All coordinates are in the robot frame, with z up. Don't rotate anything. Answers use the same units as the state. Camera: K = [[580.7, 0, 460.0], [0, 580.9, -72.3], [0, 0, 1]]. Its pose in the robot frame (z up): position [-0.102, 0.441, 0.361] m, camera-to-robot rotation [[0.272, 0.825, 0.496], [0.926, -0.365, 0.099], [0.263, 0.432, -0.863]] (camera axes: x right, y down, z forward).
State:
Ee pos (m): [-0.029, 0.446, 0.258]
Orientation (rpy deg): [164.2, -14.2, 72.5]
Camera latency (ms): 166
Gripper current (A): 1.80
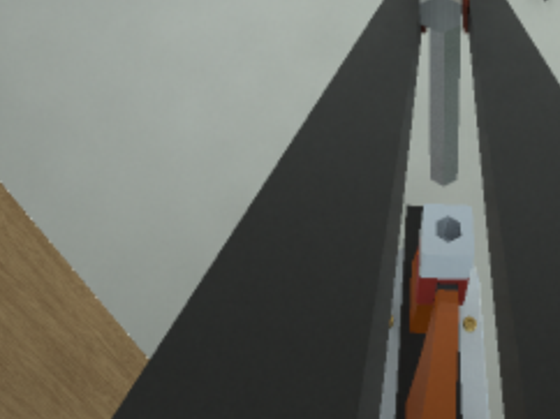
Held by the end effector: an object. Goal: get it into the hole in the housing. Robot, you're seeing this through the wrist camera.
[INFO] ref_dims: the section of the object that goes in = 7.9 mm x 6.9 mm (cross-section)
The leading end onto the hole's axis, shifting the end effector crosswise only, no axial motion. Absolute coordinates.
[-0.027, 0.450, 0.256]
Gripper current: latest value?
1.80 A
